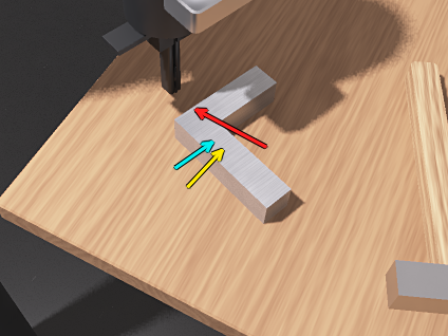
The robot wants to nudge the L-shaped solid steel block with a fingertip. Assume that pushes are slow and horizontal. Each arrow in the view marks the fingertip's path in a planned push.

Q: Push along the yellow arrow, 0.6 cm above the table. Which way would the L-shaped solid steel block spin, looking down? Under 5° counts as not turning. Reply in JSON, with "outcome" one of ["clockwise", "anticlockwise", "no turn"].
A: {"outcome": "no turn"}
